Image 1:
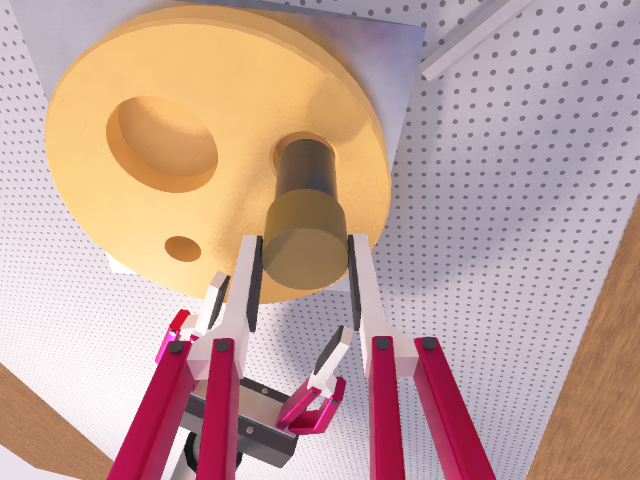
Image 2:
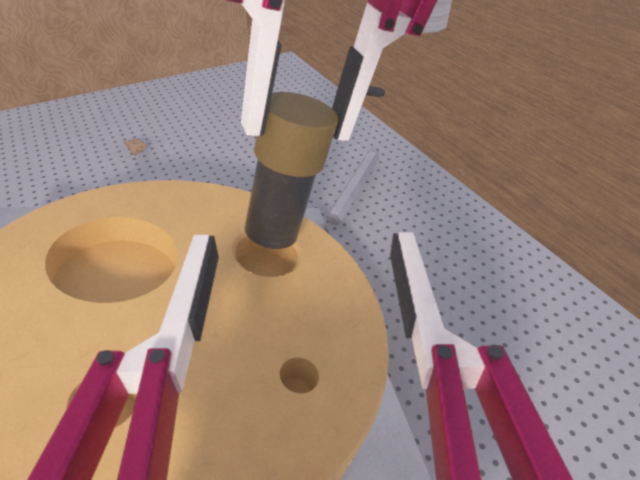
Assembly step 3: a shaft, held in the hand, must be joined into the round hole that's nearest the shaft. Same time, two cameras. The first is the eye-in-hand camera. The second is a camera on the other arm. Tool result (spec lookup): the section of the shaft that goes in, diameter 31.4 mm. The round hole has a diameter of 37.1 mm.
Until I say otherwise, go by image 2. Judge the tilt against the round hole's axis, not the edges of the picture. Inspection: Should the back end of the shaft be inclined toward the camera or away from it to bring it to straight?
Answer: The back end should be inclined 2.0° toward the camera.
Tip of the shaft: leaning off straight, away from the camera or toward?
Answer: Toward
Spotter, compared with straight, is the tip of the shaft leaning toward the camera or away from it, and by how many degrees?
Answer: Toward the camera, 2.0°
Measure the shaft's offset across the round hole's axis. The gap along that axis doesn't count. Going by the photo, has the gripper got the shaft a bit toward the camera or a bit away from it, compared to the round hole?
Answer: A bit away from the camera, 6.0 mm.
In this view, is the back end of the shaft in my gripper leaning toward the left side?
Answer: No
